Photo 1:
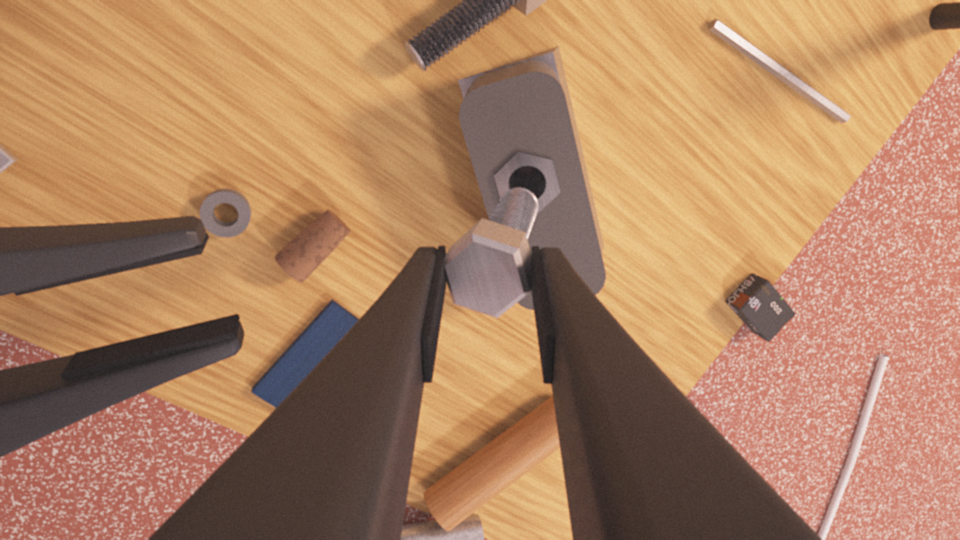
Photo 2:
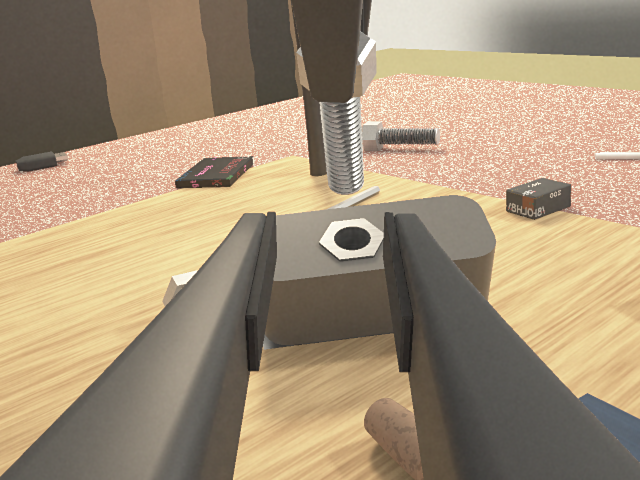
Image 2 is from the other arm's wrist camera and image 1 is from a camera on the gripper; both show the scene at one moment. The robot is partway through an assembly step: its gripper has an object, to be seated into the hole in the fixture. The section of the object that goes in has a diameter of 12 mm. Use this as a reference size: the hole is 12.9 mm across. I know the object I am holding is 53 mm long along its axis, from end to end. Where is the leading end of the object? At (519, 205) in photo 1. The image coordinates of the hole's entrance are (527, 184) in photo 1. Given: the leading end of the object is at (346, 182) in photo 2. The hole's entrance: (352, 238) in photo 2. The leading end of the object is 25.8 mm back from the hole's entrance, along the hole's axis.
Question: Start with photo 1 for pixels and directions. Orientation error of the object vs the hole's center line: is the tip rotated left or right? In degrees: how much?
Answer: Right, 9°
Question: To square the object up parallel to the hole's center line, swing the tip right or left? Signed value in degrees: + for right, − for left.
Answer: -9
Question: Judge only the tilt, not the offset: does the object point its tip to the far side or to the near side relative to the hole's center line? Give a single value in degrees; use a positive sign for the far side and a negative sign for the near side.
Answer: +1
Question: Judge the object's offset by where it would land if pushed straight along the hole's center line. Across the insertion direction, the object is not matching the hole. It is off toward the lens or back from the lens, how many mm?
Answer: Toward the lens, 1.3 mm.
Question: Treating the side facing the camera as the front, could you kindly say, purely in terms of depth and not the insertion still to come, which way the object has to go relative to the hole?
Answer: Toward the back
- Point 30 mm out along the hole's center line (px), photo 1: (529, 213)
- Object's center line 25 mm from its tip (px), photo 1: (505, 235)
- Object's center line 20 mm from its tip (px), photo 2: (342, 136)
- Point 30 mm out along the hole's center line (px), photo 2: (350, 167)
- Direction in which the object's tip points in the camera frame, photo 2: [0.08, 0.65, 0.76]
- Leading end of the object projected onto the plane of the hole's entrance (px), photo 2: (348, 243)
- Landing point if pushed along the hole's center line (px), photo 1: (518, 181)
